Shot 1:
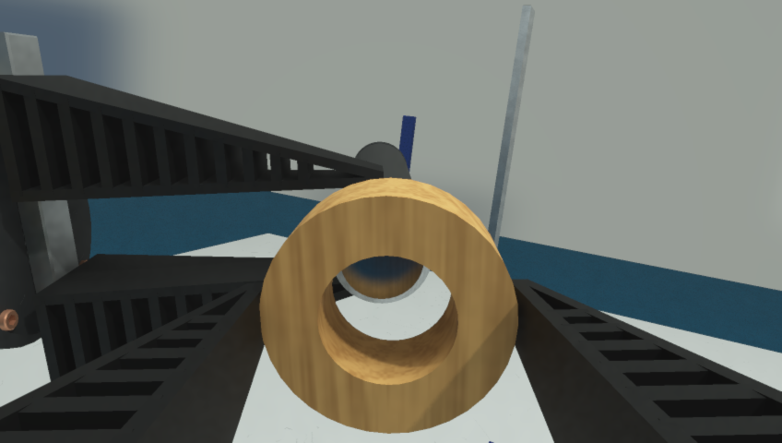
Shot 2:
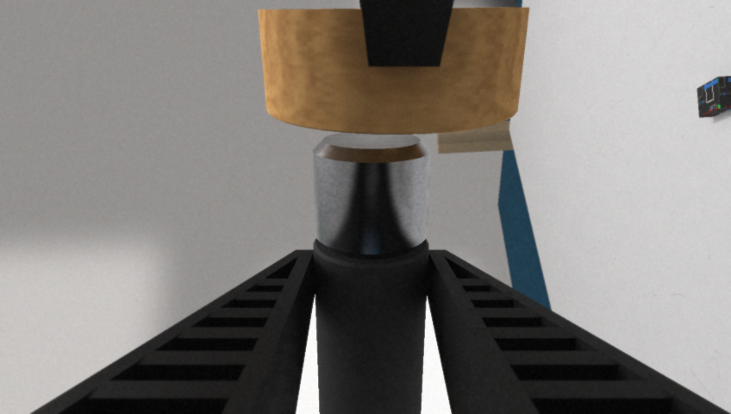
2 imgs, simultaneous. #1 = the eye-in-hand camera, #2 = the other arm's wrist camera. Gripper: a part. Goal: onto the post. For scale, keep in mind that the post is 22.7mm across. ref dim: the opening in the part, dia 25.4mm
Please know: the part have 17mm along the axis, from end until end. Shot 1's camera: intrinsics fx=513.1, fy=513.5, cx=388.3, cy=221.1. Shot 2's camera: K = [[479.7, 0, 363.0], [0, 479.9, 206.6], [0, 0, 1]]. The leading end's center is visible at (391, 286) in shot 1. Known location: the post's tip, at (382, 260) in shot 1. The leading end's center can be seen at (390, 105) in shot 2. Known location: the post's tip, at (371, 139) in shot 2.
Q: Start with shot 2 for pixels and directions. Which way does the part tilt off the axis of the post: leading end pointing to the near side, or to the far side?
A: Far side

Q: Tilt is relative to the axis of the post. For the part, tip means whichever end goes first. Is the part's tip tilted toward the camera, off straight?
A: No.

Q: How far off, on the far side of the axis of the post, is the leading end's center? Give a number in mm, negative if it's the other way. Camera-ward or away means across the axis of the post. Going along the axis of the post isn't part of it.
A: 2

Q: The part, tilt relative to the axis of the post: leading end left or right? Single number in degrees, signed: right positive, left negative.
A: 0.3
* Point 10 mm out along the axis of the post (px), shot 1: (382, 277)
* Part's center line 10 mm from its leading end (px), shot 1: (389, 305)
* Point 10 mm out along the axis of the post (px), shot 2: (371, 85)
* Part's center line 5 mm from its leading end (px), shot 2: (390, 78)
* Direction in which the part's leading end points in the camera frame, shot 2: [0.01, 0.92, 0.38]
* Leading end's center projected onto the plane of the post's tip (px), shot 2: (389, 137)
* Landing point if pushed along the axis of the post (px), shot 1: (390, 275)
